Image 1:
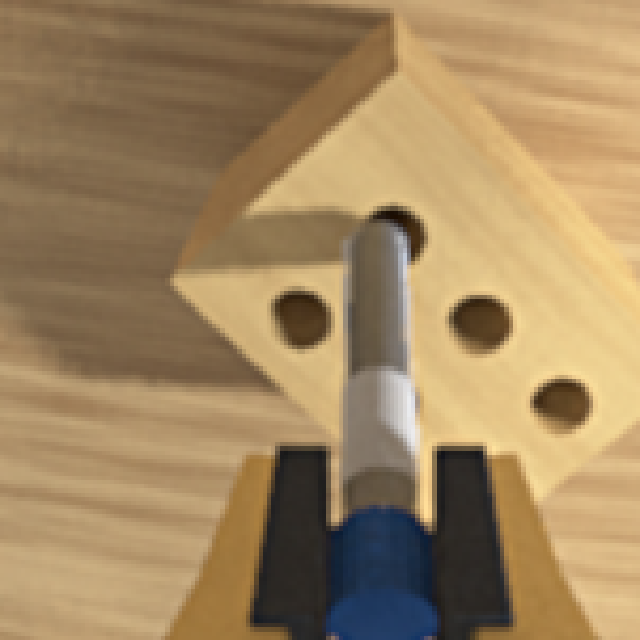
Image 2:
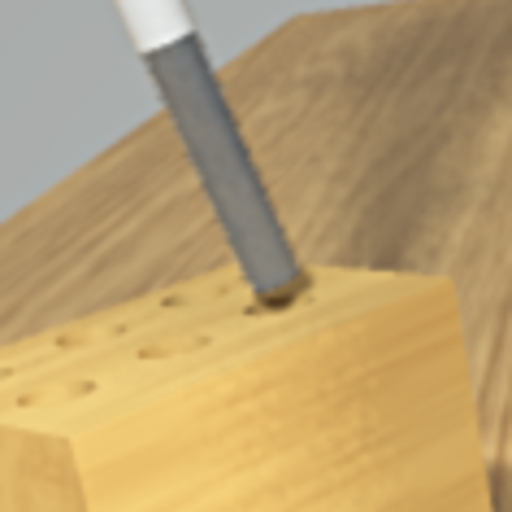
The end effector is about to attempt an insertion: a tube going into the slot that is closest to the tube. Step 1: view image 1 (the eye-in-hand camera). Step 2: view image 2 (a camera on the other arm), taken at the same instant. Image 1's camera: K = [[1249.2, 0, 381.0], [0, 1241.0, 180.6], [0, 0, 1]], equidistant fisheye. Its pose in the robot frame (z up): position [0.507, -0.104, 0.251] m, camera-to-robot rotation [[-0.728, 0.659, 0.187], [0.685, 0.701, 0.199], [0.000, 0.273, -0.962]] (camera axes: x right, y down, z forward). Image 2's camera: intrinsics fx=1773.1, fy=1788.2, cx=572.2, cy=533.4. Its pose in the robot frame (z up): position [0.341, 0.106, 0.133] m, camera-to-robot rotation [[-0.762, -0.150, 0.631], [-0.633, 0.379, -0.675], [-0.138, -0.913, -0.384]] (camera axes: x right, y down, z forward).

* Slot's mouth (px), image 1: (392, 237)
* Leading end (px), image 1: (375, 243)
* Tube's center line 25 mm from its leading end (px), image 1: (376, 339)
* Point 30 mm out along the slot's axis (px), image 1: (394, 309)
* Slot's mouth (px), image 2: (279, 305)
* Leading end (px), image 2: (276, 281)
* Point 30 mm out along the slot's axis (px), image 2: (237, 102)
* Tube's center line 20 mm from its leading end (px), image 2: (220, 156)
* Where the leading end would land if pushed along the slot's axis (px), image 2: (280, 300)
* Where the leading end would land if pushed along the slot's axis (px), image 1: (375, 237)
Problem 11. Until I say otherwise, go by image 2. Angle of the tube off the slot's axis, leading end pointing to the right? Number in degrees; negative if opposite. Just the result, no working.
12
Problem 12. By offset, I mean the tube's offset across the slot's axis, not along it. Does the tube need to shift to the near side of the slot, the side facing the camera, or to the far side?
near
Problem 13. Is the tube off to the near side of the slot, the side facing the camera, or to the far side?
far
